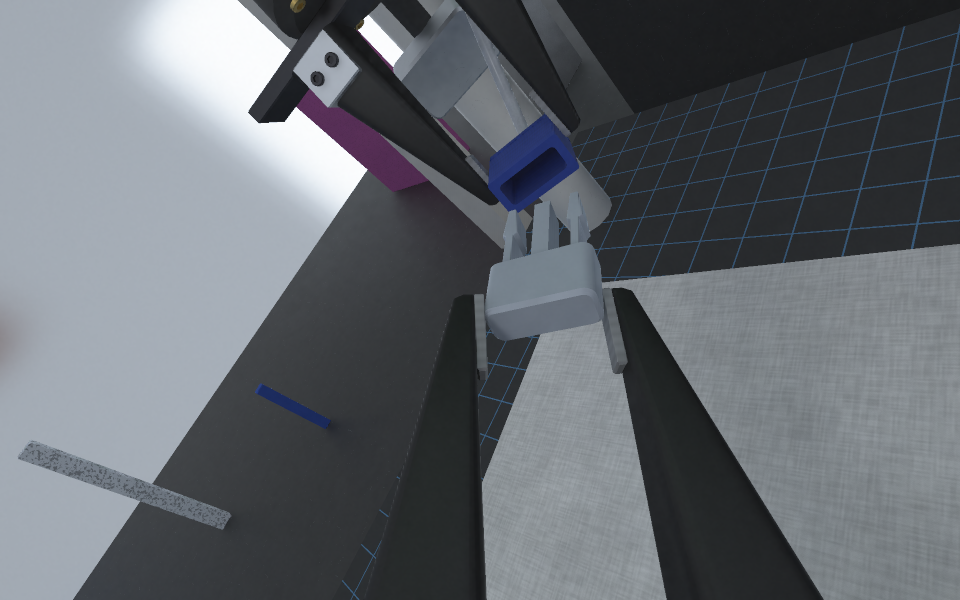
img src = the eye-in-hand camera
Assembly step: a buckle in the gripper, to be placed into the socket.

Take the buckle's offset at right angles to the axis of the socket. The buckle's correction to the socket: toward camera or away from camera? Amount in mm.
Away from camera, 1 mm.
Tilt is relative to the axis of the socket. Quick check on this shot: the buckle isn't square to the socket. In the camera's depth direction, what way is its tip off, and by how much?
Toward the camera, 10°
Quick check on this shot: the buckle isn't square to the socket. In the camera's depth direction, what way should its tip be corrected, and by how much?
Away from the camera, 10°
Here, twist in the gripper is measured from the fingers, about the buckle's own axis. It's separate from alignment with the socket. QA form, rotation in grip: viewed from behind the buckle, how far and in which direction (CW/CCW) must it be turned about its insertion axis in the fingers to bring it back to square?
22° CW
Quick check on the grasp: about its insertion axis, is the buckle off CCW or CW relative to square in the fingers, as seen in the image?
CCW
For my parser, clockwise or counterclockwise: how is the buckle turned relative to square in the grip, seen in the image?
counterclockwise
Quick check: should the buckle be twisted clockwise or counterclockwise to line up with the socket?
counterclockwise
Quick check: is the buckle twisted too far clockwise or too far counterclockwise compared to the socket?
clockwise
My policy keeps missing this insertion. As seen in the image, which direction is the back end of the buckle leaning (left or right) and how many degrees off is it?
Left, 7 degrees
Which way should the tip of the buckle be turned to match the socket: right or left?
Left
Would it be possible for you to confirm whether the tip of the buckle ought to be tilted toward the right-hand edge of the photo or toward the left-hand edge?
It ought to be tilted toward the left-hand edge.
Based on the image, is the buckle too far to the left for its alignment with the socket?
No
